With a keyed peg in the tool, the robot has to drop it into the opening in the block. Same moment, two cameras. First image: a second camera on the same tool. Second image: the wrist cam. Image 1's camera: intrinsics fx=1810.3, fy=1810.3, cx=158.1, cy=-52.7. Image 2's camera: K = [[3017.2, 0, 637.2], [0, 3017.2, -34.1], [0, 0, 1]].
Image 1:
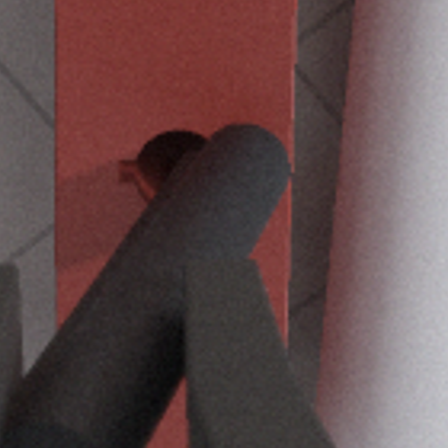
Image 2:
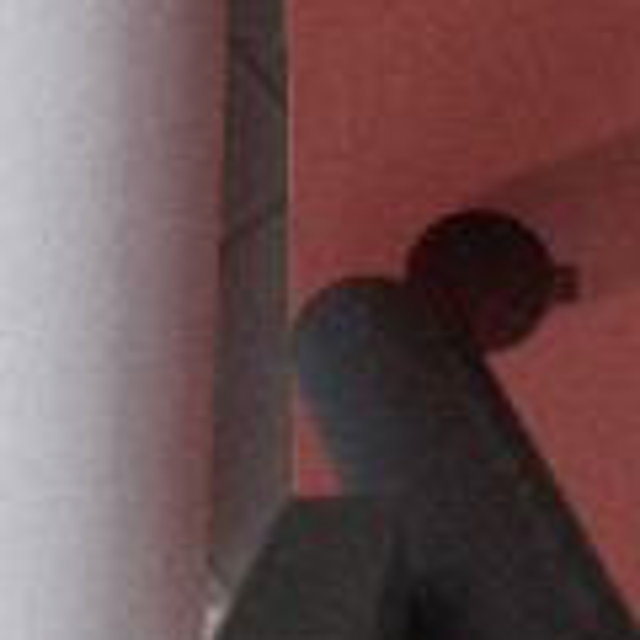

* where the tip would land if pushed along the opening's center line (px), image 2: [371, 321]
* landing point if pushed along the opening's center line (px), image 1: [244, 150]
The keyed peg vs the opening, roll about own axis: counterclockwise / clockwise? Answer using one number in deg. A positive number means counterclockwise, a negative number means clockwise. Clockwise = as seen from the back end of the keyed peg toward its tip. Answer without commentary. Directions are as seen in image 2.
2
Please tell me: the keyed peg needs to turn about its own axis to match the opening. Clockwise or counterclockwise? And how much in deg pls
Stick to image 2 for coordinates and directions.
2° clockwise
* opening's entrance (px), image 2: [478, 282]
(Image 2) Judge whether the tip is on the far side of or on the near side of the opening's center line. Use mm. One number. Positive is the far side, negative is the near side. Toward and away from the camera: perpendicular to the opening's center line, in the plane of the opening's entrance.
4
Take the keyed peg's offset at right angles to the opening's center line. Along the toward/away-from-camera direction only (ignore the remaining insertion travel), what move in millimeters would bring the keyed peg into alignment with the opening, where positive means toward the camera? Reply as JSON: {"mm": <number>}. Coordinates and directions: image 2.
{"mm": 4}
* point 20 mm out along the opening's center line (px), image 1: [179, 244]
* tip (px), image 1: [245, 166]
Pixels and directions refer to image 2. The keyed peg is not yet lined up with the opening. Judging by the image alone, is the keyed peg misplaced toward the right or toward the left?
Toward the left
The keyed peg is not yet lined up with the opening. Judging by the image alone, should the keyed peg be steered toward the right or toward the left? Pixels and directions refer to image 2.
Toward the right
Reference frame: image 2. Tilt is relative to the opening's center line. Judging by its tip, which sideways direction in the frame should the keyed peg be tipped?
Right
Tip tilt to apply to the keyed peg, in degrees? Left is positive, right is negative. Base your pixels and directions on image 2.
-14°
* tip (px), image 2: [364, 346]
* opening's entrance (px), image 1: [179, 173]
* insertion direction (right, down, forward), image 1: [0.01, -0.25, 0.97]
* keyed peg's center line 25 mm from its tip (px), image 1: [190, 256]
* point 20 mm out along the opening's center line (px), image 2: [458, 388]
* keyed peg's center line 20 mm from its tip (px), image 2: [415, 457]
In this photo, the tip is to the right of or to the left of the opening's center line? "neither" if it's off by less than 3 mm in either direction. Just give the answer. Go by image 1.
right
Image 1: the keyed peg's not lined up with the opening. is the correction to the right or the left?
to the left
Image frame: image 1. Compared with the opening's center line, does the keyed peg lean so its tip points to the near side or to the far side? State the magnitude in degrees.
1° to the far side
